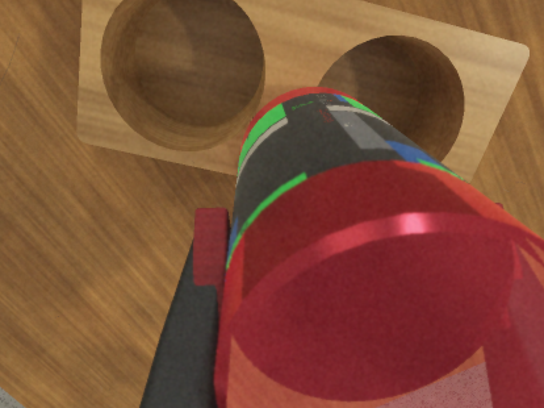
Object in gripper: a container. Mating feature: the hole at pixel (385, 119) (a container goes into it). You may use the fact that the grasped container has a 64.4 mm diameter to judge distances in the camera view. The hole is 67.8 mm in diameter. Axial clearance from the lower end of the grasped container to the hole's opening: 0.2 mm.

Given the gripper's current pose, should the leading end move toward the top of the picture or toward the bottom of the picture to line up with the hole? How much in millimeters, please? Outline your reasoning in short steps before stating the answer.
Leading end at (310, 159), hole at (385, 119)
Gap along the axis ≈ 0.2 mm
Pushed straight in, it lands at (310, 159)
Its miss has a component of 39.6 px toward the bottom of the picture
Scale that way ≈ 2.22 px/mm
Offset = 39.6 / 2.22 = 17.8 mm
Answer: Up, 17.8 mm
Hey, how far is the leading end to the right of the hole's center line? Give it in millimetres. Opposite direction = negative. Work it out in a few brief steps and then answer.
Leading end at (310, 159), hole at (385, 119)
Gap along the axis ≈ 0.2 mm
Pushed straight in, it lands at (310, 159)
Its miss has a component of 71.7 px to the left
Scale that way ≈ 2.24 px/mm
Offset = 71.7 / 2.24 = 32.0 mm
Answer: -32.0
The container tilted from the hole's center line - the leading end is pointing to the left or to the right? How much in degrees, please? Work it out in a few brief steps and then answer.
Leading end at (310, 159)
50 mm back along its center line: (328, 203)
If it were straight, that would be at (328, 203)
The difference has a component of 0.0 px to the right
At about 2.91 px/mm, that's 0.0 / 2.91 = 0.0 mm
Its back end leans asin(0.0 / 50) = 0° that way
Answer: 0 degrees
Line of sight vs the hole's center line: 21 degrees
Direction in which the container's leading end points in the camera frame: [-0.01, -0.42, 0.91]
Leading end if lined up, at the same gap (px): (385, 120)
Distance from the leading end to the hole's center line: 36.6 mm
